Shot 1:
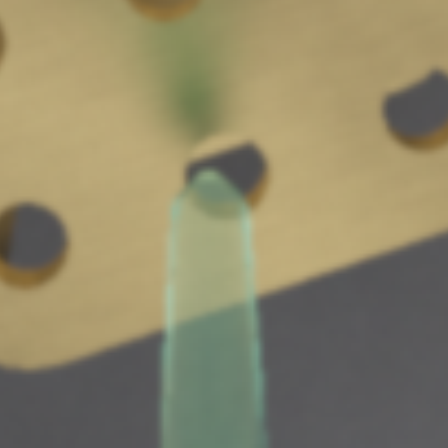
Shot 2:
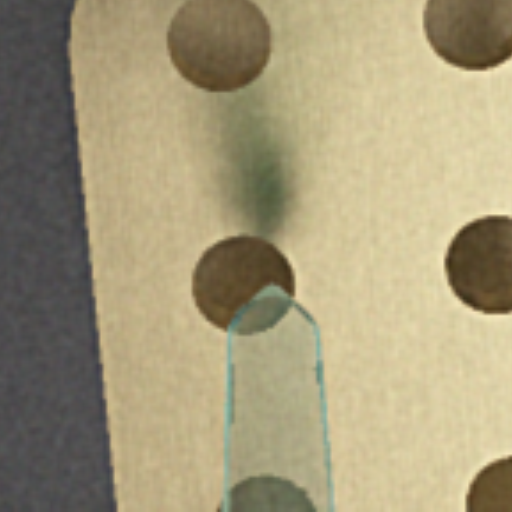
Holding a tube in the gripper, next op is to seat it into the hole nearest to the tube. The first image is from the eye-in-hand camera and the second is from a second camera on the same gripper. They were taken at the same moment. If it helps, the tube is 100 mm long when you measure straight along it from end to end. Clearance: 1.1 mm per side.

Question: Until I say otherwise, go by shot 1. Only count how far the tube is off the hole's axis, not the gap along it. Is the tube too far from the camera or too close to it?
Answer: Too close to the camera, by 3 mm.

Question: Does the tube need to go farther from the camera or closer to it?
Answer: Farther from the camera, by 3 mm.

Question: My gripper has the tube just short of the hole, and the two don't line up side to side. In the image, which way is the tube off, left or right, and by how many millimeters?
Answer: Left, 3 mm

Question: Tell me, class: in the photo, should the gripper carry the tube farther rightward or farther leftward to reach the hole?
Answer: It should carry it farther rightward.

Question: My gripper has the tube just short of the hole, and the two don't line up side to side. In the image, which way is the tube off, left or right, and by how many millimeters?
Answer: Left, 3 mm

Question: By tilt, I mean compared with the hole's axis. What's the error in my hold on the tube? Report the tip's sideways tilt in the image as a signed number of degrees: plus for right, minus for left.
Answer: 3.4°

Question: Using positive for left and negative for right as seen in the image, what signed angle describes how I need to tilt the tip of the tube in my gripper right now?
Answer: 3.4°

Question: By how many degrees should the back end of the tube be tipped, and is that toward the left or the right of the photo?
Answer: 3.4°, toward the right.
